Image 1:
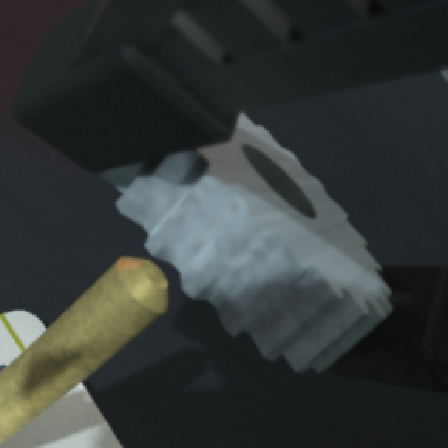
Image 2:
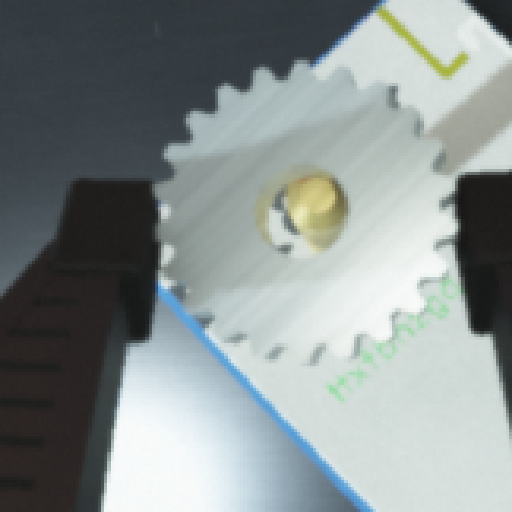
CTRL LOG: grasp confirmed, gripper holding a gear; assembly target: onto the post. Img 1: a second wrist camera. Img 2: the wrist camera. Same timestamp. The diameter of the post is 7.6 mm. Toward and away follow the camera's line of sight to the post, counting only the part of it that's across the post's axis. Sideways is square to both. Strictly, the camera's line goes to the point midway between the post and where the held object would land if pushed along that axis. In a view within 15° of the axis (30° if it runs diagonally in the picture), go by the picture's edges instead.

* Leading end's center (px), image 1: (227, 237)
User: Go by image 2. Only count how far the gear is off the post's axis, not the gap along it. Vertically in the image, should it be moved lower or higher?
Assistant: Higher
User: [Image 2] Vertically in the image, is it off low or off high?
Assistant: Low
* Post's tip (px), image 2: (317, 195)
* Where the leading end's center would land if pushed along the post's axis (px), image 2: (317, 231)
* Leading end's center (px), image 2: (312, 220)
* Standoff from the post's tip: 9.8 mm
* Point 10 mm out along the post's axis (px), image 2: (312, 181)
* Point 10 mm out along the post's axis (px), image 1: (219, 211)
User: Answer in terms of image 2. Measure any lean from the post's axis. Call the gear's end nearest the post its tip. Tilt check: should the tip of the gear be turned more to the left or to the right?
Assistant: left
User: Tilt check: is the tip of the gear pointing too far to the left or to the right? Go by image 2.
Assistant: right
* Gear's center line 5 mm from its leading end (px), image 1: (261, 200)
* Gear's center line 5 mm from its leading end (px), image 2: (305, 214)
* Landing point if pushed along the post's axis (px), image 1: (159, 300)
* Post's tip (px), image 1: (154, 273)
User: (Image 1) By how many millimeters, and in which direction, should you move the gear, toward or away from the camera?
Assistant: 3.4 mm away from the camera
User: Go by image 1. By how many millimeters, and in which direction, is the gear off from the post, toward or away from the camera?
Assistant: 3.4 mm toward the camera
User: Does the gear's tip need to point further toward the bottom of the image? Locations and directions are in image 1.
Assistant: No
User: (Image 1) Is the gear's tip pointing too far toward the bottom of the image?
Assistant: Yes
